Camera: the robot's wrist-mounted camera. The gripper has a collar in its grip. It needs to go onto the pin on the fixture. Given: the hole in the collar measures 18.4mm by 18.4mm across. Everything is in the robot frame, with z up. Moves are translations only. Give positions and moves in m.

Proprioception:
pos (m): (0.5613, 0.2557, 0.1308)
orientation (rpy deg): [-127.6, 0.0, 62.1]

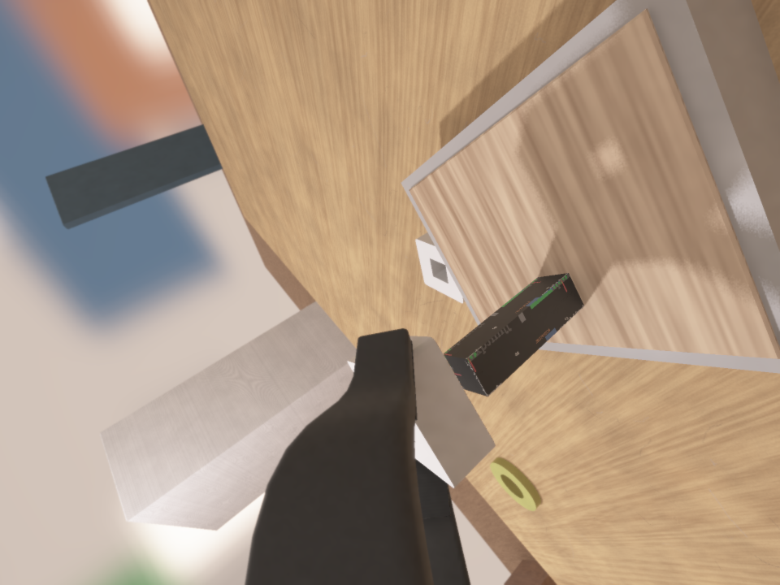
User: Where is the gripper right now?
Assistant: (0.5613, 0.2557, 0.1308)

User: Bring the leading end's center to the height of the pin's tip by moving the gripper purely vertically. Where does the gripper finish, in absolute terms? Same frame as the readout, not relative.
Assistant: (0.5613, 0.2557, 0.1195)
